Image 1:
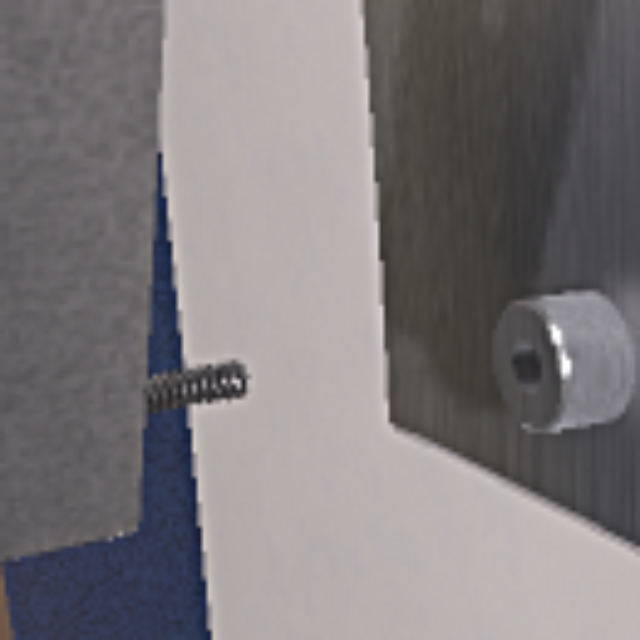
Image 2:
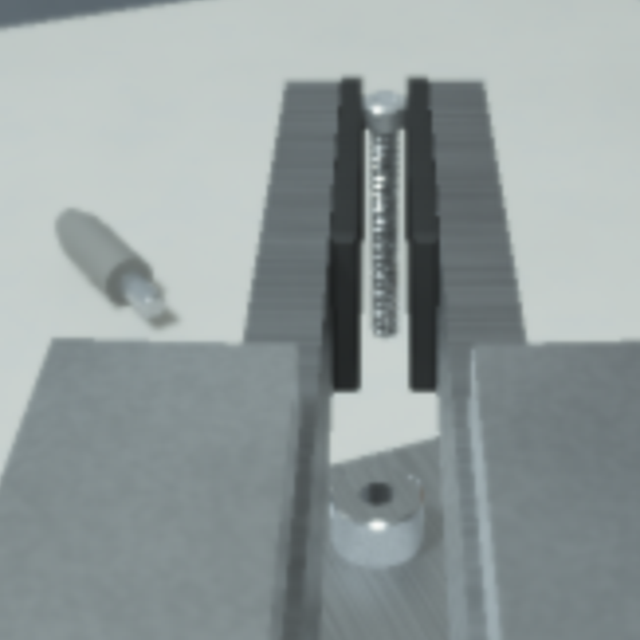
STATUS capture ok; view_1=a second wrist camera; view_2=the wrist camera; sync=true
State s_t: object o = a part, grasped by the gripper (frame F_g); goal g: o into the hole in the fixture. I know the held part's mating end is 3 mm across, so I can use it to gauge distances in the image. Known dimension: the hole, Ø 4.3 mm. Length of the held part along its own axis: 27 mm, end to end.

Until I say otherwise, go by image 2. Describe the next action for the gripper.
Move the part 1 mm left and 3 mm farther from the camera. Then slide it straight in.
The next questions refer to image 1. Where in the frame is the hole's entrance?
[526, 366]
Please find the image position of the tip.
[241, 378]
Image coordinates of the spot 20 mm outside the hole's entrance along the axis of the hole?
[309, 402]
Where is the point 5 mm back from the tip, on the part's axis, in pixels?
[179, 388]
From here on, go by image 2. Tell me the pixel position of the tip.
[384, 332]
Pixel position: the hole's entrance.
[377, 493]
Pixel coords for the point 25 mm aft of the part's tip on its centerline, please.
[384, 121]
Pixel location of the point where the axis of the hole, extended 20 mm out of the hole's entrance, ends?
[376, 359]
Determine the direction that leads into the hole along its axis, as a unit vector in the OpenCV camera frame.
[0.00, 0.94, 0.34]
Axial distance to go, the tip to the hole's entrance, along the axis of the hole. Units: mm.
26 mm
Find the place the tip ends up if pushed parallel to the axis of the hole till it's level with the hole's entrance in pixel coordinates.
[385, 509]
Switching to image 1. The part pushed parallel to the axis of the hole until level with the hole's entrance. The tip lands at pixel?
[527, 333]
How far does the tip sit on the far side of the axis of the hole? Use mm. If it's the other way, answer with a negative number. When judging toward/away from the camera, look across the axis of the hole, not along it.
-1
